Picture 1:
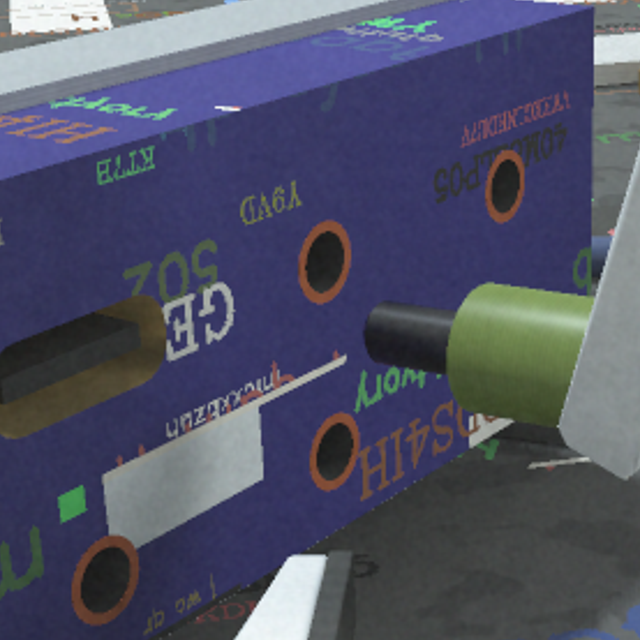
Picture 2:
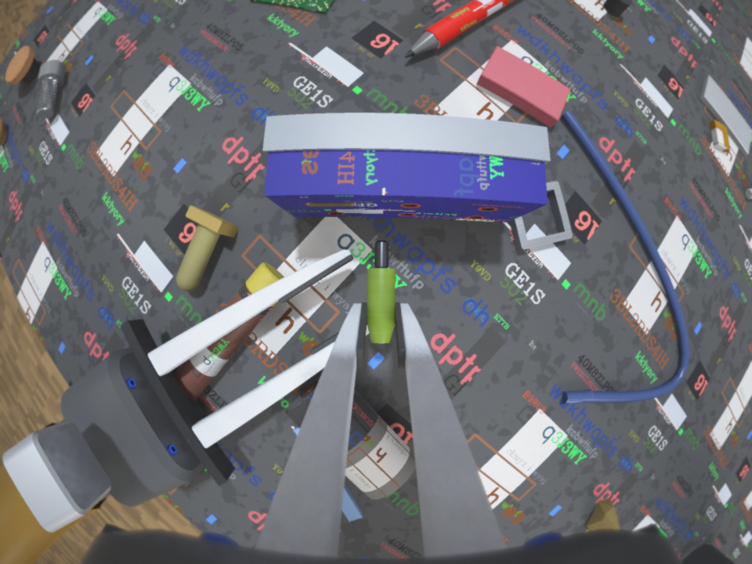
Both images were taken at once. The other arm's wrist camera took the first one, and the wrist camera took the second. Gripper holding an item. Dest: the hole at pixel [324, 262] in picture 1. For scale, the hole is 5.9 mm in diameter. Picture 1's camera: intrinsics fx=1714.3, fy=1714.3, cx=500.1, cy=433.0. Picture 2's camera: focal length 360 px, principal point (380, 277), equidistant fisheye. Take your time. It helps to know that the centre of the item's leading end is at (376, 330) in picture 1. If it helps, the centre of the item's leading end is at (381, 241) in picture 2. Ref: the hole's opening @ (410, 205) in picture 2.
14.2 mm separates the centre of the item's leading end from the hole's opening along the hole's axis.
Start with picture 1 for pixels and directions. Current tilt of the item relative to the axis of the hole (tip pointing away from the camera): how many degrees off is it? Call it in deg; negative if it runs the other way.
1
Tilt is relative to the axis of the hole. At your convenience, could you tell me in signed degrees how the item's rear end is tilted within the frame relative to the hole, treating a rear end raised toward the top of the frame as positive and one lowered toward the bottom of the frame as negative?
+3°
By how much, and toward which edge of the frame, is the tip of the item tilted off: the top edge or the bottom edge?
3° toward the bottom edge
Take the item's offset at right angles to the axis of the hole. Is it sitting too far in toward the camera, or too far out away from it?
Too far in toward the camera
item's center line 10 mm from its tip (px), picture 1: (473, 346)
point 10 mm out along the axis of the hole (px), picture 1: (410, 279)
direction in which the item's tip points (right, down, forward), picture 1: [-0.84, -0.16, 0.51]
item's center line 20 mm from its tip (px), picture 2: (381, 292)
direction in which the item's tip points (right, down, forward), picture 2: [0.01, -1.00, 0.06]
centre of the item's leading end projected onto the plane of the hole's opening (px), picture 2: (382, 205)
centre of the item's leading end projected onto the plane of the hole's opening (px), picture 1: (249, 302)
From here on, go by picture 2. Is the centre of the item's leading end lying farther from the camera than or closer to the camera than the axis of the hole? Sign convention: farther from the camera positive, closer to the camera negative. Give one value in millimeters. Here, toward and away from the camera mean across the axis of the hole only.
0
